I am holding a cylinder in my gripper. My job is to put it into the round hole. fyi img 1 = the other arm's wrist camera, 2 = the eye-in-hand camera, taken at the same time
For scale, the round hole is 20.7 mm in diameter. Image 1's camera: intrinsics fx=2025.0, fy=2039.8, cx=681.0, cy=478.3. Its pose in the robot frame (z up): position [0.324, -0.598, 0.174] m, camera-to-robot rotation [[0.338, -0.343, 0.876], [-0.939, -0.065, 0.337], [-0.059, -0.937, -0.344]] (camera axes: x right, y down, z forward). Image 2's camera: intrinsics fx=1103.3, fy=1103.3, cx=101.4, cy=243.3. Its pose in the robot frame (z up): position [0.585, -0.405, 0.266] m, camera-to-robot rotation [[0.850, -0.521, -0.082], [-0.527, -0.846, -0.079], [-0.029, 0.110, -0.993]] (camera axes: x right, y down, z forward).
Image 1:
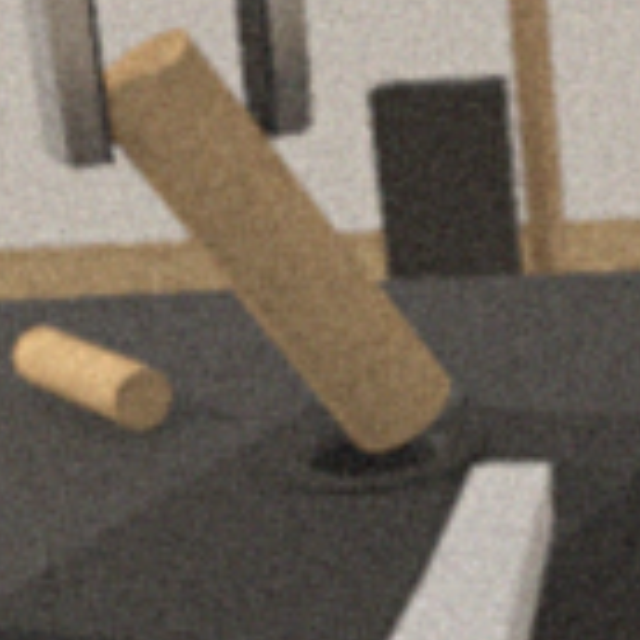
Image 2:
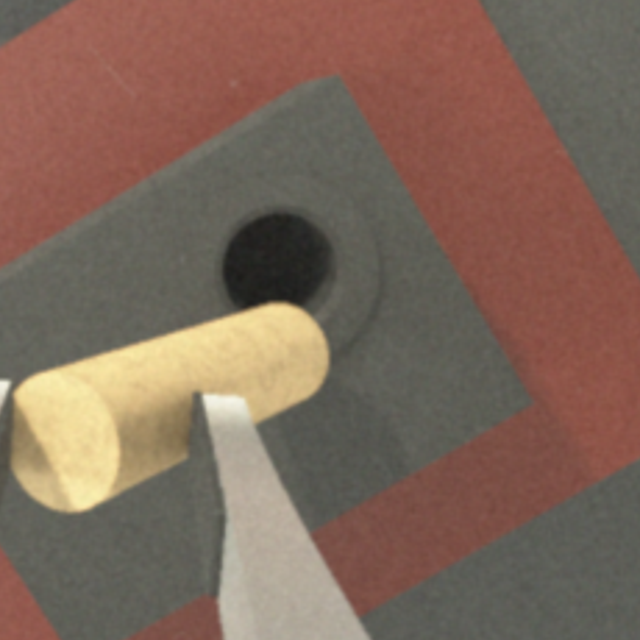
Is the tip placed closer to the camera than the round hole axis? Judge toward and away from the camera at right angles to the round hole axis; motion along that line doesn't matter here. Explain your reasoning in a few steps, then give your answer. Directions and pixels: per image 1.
Tip at (402, 409), round hole at (372, 449)
Gap along the axis ≈ 9.8 mm
Pushed straight in, it lands at (408, 470)
Its miss has a component of 24.4 px closer to the camera
Scale that way ≈ 2.06 px/mm
Offset = 24.4 / 2.06 = 11.8 mm
So: Yes

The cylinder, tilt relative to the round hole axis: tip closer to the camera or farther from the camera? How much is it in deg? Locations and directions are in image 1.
Farther, 15 degrees

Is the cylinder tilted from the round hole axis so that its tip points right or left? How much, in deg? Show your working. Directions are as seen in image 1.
Tip at (402, 409)
50 mm back along its center line: (207, 160)
If it were straight, that would be at (365, 81)
The difference has a component of 164.5 px left
At about 7.12 px/mm, that's 164.5 / 7.12 = 23.1 mm
Its rear end leans asin(23.1 / 50) = 28° that way, so its tip points right
So: Right, 28 degrees
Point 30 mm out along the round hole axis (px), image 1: (350, 266)
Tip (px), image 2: (280, 353)
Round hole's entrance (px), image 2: (280, 271)
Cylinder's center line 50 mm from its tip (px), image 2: (128, 414)
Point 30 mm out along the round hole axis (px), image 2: (306, 297)
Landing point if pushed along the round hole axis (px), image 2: (273, 342)
